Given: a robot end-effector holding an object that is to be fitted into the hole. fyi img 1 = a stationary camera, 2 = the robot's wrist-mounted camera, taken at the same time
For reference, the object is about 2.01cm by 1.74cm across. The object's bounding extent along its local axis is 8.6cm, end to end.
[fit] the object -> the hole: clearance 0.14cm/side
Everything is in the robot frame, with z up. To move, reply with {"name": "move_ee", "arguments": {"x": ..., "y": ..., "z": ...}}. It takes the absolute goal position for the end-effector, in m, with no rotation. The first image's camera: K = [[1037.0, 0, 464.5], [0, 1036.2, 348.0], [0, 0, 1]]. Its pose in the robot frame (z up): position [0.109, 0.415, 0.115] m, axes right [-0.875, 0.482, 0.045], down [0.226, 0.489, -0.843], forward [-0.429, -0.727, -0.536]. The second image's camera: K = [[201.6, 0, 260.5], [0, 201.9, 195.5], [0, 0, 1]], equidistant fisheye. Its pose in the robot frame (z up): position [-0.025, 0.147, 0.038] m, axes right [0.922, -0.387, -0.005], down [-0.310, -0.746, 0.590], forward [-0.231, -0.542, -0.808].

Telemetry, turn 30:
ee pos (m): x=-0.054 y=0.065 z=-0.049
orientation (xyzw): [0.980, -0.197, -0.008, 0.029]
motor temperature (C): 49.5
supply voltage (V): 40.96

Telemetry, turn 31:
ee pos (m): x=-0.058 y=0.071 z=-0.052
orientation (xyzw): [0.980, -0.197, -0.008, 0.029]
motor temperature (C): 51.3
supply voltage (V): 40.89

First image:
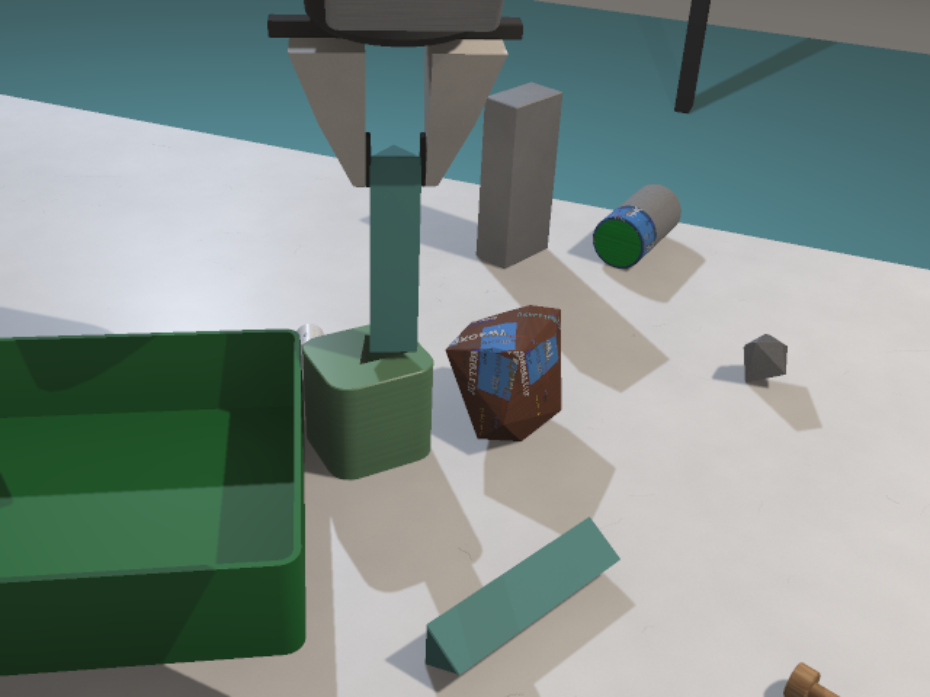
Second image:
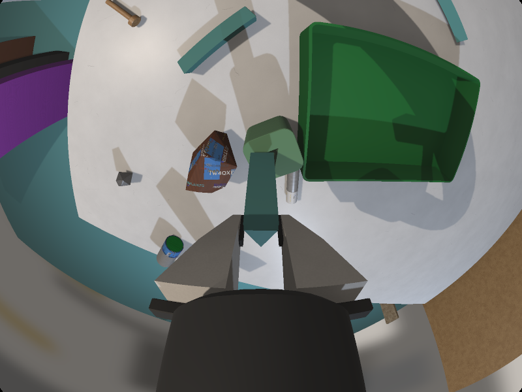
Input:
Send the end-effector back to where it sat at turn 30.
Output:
{"name": "move_ee", "arguments": {"x": -0.054, "y": 0.065, "z": -0.049}}
